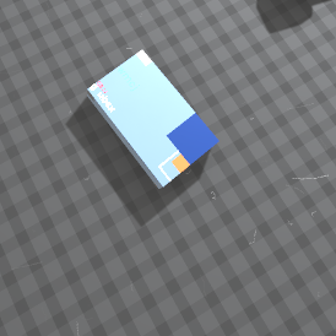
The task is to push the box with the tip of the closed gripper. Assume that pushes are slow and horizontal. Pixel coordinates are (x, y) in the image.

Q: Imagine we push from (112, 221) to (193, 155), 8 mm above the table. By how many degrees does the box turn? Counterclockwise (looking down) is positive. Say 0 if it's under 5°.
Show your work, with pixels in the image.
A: In the image, it goes mostly right.
The center of mass is at (150, 117).
The push's line passes below the center of mass.
Pushing right, below the center of mass, turns it counterclockwise.
Answer: 35
